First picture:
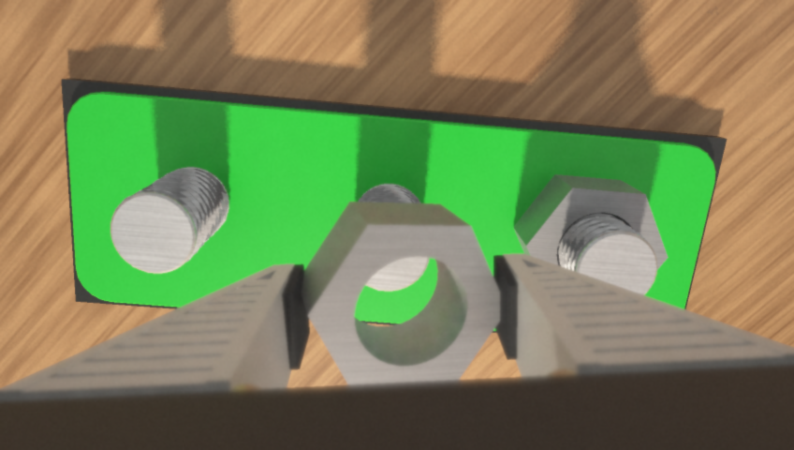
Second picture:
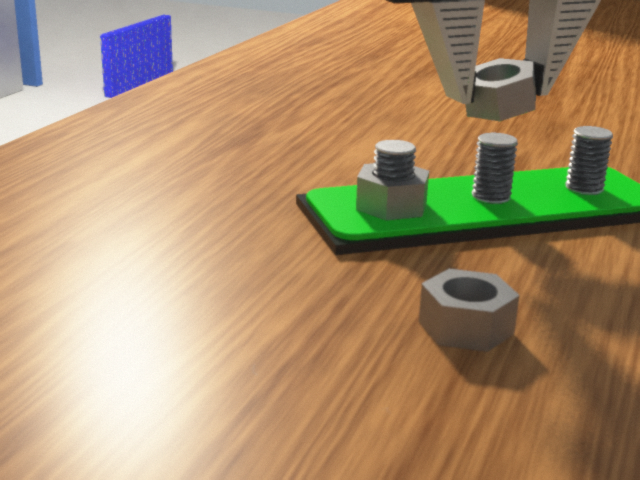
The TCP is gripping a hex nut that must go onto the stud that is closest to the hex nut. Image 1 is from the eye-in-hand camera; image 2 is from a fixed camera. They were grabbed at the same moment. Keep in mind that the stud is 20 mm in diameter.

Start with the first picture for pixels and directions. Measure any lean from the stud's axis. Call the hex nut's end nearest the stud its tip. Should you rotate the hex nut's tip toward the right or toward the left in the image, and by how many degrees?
Toward the right, 14°
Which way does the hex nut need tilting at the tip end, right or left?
Right
